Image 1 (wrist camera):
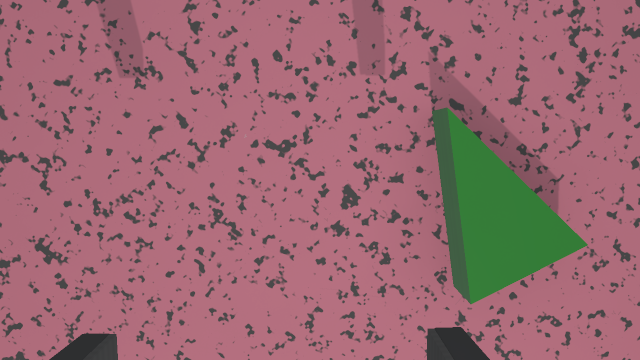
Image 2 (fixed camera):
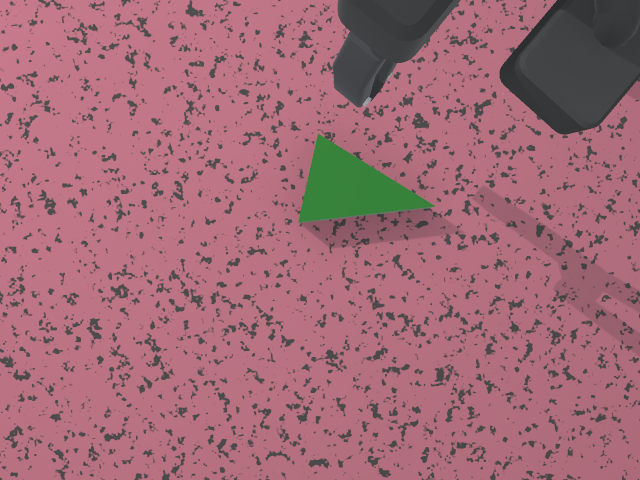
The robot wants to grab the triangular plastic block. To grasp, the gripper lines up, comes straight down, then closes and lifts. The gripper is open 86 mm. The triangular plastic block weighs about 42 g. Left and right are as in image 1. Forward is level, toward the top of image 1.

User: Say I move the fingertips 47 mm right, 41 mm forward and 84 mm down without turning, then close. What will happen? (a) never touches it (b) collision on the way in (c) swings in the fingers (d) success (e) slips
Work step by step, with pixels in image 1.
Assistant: Open fingertips: (299, 179) and (482, 176)
Their height above the table: -5 mm
Way in: a finger hits the triangular plastic block at (510, 169).
Answer: b

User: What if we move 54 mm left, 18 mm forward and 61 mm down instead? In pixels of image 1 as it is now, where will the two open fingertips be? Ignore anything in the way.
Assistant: (53, 239) and (260, 236)

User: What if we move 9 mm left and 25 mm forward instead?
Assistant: (80, 266) and (395, 261)
